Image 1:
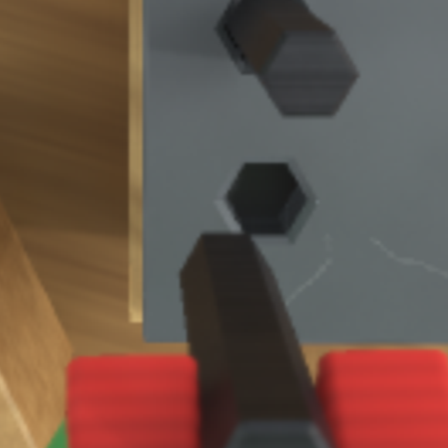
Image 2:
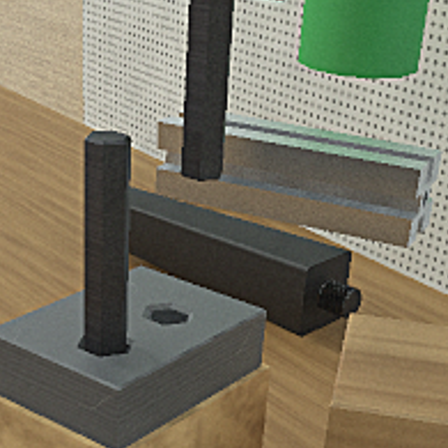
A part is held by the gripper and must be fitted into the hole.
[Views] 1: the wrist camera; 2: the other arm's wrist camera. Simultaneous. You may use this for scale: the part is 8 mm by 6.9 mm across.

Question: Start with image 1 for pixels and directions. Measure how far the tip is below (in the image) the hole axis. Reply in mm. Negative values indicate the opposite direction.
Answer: 0.1
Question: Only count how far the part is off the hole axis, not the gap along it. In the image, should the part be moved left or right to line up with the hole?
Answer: Right
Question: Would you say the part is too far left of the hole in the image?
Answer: Yes
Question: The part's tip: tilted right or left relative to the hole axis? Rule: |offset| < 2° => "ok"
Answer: ok
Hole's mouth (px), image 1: [266, 201]
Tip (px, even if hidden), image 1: [225, 271]
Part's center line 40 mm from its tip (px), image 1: [267, 440]
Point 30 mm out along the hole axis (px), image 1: [297, 275]
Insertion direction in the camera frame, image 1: [0.02, -0.08, 1.00]
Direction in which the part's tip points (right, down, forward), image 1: [0.02, -0.08, 1.00]
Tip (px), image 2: [201, 175]
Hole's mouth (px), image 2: [168, 313]
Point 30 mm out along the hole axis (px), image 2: [175, 158]
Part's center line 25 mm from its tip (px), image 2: [210, 23]
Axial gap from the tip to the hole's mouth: 28.3 mm
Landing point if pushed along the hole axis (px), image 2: [192, 322]
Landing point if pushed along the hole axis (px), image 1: [208, 202]
